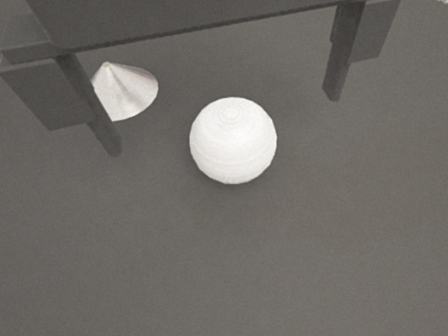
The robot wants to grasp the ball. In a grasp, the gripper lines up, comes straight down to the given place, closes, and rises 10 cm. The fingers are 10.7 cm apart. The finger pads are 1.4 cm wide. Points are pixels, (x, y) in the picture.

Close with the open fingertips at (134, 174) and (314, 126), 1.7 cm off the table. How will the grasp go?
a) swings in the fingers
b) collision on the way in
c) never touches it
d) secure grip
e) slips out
d
